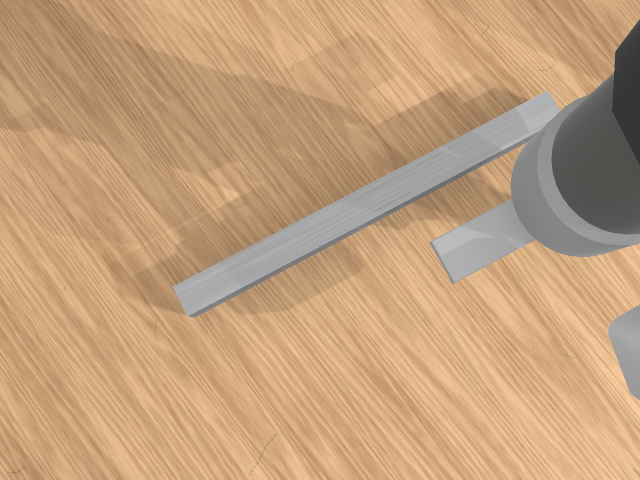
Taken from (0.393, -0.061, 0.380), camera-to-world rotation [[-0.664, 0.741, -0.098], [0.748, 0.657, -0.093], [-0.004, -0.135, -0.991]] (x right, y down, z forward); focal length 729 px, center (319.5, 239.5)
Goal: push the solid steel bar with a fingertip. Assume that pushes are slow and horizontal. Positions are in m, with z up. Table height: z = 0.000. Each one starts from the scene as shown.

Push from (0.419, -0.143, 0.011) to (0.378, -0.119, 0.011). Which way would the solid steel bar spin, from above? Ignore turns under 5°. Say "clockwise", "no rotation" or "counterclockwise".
no rotation

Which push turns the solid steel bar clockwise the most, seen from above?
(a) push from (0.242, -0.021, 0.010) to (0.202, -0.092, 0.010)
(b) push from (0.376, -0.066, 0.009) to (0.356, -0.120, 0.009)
(b)

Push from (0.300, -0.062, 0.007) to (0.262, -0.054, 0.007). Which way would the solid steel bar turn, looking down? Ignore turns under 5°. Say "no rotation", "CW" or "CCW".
no rotation

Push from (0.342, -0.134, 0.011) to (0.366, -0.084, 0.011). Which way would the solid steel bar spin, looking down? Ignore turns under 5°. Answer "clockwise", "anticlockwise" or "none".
anticlockwise

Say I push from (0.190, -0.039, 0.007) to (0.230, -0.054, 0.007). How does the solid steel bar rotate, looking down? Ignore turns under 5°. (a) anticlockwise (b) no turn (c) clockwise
b

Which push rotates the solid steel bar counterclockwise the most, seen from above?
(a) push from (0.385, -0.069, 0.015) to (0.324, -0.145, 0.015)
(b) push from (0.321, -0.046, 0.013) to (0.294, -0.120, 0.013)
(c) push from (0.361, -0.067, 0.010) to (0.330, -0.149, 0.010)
(b)

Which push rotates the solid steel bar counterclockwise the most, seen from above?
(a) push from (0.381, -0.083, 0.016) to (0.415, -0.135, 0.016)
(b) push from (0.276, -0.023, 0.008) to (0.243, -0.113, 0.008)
(b)
